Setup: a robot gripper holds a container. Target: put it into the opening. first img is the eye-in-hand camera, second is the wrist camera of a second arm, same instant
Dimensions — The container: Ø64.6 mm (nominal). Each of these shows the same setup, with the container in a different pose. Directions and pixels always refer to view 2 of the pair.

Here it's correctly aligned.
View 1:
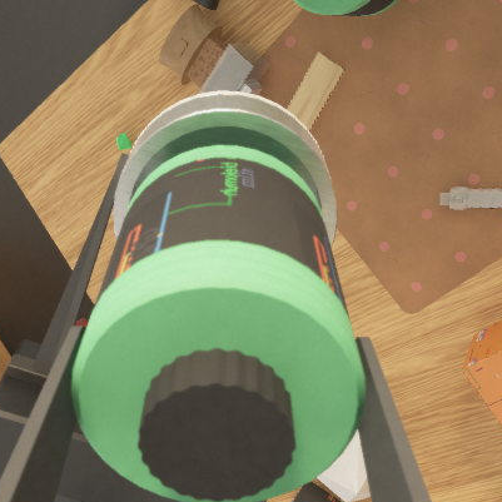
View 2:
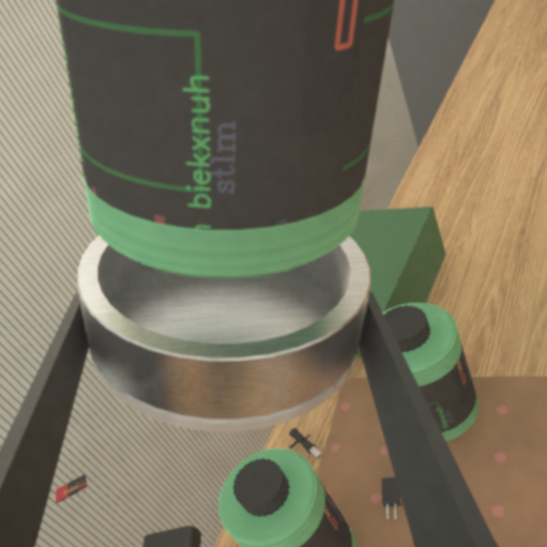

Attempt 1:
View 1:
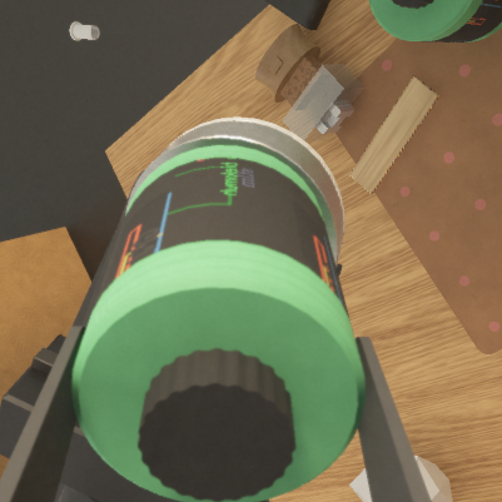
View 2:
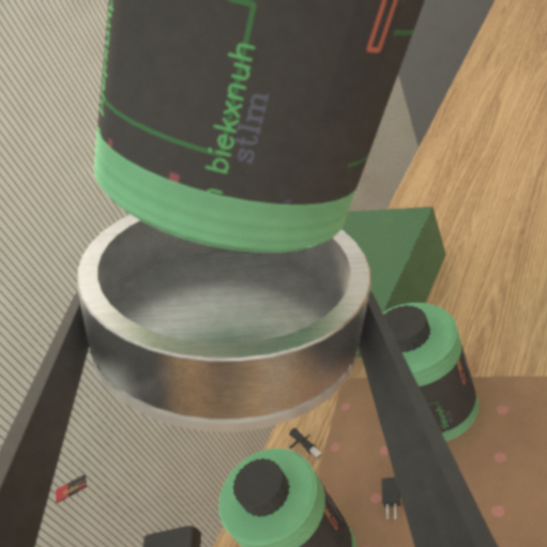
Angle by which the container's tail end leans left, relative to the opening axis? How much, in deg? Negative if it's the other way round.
-12
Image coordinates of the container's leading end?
[220, 193]
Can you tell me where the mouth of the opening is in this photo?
[223, 261]
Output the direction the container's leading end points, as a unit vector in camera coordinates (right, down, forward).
[-0.20, 0.81, 0.55]

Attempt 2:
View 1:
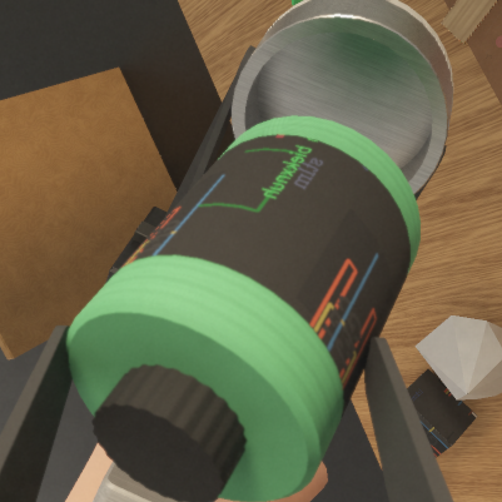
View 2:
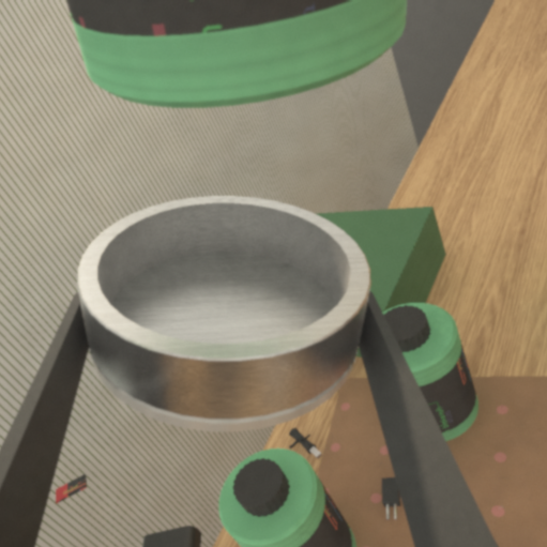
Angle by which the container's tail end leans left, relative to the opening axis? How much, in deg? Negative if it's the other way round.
8
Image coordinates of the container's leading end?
[242, 47]
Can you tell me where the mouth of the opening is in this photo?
[223, 261]
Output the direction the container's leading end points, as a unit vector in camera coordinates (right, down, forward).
[0.14, 0.74, 0.65]

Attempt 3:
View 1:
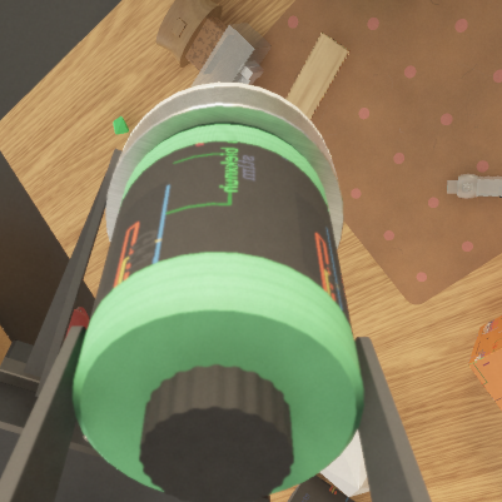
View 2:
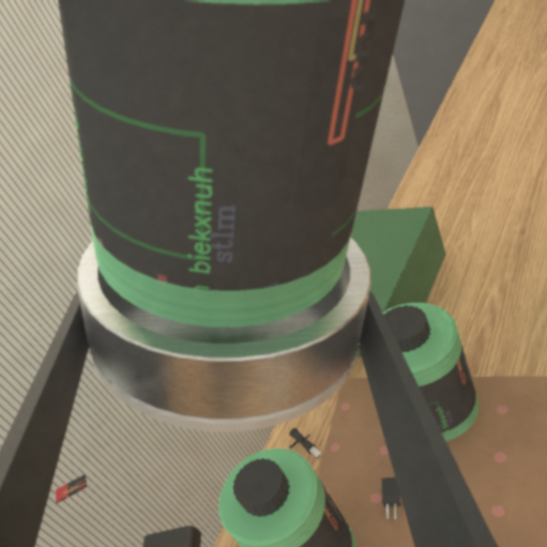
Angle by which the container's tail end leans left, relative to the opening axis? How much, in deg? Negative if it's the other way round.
-2
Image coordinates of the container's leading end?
[220, 246]
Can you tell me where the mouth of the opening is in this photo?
[223, 261]
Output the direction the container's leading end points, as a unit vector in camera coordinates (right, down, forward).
[-0.03, 0.73, 0.68]

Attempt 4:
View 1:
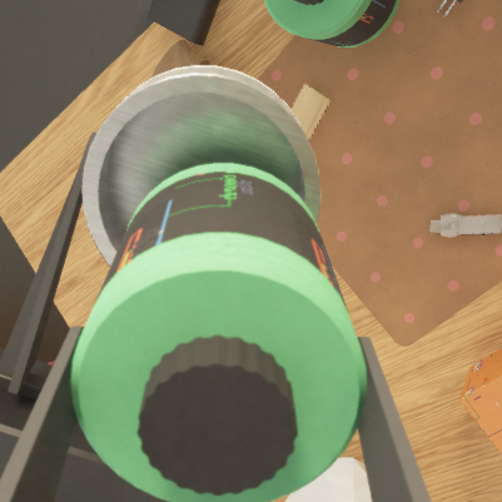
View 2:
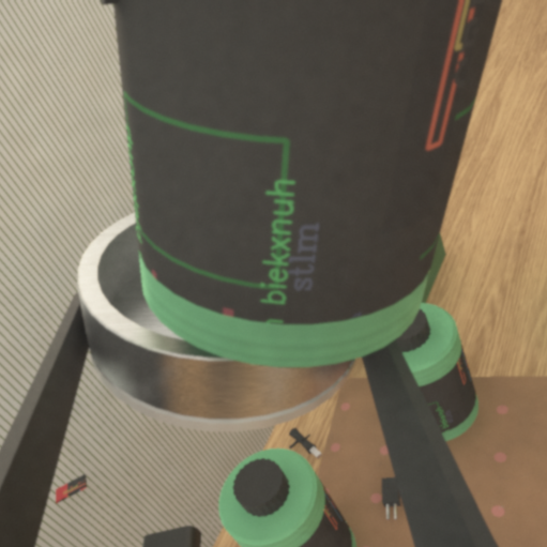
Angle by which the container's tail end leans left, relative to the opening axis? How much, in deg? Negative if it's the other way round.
0
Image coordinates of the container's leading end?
[278, 279]
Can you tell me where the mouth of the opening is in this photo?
[223, 261]
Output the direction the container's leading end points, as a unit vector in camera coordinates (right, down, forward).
[0.00, 0.79, 0.61]

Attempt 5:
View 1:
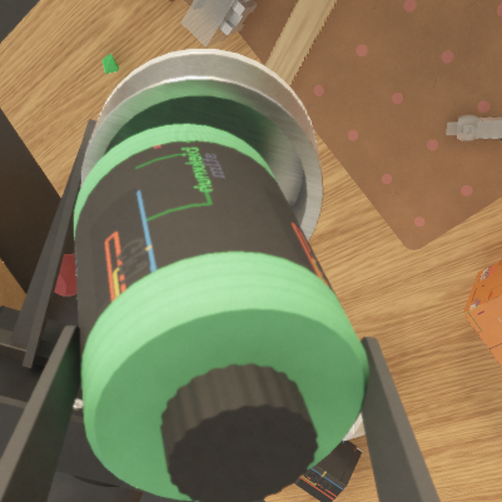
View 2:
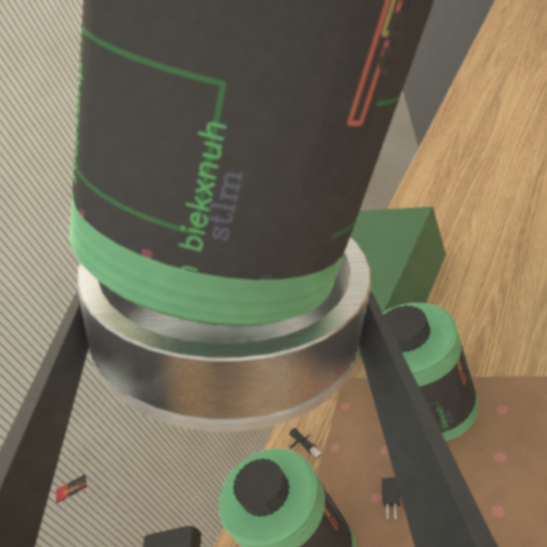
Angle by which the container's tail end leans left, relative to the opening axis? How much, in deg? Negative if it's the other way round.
-11
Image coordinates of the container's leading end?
[203, 253]
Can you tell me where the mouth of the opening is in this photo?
[223, 261]
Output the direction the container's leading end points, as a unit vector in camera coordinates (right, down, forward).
[-0.19, 0.82, 0.54]
